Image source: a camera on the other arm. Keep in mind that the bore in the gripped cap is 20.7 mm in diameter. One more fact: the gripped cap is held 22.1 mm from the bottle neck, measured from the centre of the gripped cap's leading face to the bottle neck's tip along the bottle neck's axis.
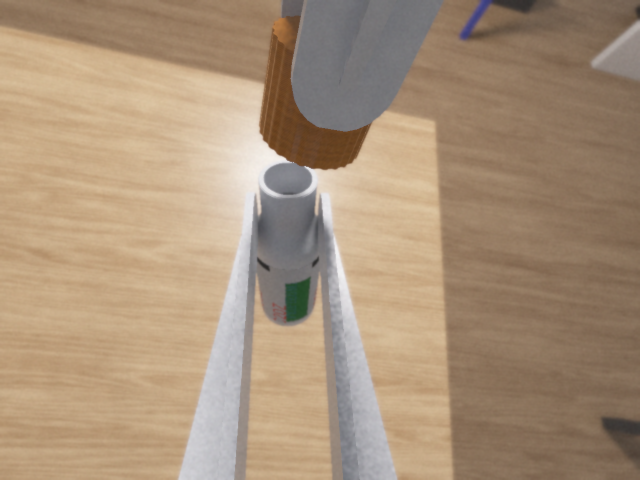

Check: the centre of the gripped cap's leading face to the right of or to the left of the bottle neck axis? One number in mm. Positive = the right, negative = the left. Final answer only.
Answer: 6

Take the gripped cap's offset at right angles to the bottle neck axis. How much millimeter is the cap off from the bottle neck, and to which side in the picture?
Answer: 6 mm to the right

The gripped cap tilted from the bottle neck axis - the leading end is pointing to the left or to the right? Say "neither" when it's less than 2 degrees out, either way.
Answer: left

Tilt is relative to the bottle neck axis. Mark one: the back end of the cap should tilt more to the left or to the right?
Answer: left

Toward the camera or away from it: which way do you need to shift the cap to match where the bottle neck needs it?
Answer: Away

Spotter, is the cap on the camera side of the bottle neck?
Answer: Yes

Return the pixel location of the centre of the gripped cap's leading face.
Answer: (310, 136)

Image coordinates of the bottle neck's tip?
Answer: (288, 177)

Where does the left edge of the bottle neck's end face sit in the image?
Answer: (257, 176)

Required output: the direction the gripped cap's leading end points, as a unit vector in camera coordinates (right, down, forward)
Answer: [-0.26, 0.61, 0.74]

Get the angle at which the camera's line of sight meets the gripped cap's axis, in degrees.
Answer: 58 degrees

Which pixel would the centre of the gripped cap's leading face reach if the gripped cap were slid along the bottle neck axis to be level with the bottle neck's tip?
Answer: (306, 201)
